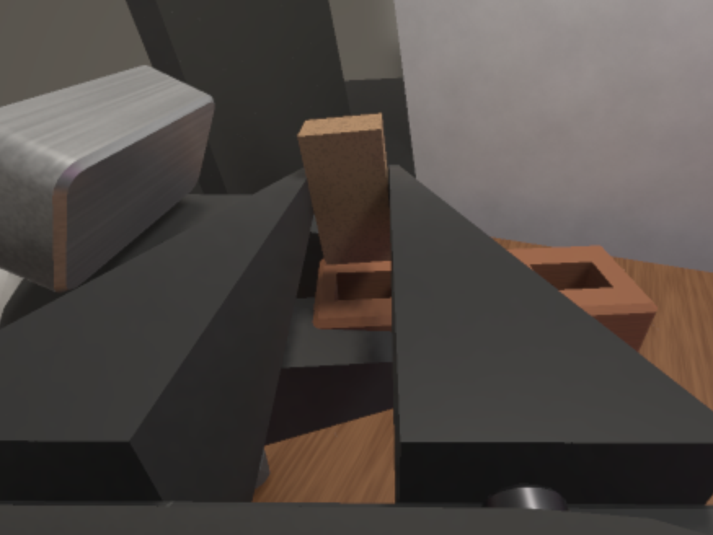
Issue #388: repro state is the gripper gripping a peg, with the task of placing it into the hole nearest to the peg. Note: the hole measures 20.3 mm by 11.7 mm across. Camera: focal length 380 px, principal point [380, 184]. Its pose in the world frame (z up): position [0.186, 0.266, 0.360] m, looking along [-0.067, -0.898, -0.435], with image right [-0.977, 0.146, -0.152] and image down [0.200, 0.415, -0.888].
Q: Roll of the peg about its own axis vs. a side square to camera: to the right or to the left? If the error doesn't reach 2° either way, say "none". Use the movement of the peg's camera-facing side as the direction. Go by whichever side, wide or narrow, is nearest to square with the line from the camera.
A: left

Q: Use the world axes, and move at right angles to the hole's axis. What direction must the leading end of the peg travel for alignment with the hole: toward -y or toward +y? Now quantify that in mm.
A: +y, 2.3 mm

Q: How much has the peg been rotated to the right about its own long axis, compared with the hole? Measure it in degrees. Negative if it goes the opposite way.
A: -3

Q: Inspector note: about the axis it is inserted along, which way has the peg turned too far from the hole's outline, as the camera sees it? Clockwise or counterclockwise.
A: clockwise

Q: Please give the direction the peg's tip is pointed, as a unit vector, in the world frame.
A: [0.04, -0.06, -1.00]

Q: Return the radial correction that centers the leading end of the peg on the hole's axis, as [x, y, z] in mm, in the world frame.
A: [-1.7, 2.3, -0.4]

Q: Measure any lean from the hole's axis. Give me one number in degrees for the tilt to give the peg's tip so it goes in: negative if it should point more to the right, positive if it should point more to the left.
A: +5°

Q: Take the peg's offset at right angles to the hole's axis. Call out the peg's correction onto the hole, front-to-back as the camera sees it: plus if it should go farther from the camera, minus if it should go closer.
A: -2.1 mm

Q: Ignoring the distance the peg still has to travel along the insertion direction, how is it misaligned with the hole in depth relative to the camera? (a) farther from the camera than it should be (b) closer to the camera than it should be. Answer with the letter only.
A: a

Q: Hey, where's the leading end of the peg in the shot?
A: [361, 250]

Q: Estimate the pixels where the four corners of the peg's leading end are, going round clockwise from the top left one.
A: [330, 241], [394, 236], [395, 260], [325, 265]

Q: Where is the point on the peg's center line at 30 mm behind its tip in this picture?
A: [346, 156]

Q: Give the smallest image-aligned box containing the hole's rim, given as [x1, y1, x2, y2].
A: [334, 269, 405, 300]

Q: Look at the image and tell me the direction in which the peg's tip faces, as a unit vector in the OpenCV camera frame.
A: [0.10, 0.87, 0.48]

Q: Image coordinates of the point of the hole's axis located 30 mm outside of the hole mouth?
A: [366, 197]

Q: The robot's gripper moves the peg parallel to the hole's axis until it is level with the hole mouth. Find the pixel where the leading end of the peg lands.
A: [362, 279]

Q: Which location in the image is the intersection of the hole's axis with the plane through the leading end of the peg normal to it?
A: [368, 254]

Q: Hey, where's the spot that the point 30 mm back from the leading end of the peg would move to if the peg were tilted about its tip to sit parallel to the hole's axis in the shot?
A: [356, 155]

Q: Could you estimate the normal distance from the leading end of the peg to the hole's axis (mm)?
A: 2.9 mm
